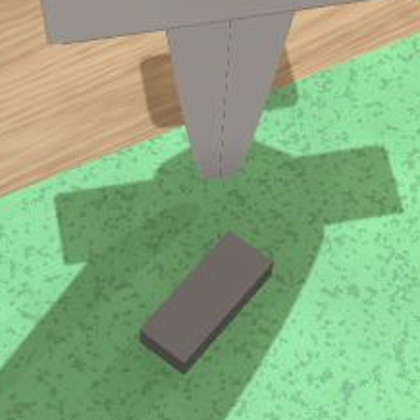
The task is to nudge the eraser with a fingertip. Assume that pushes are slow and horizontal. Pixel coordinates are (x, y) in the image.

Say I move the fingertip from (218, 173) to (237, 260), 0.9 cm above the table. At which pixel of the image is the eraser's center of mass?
(206, 301)

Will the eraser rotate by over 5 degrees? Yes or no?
Yes
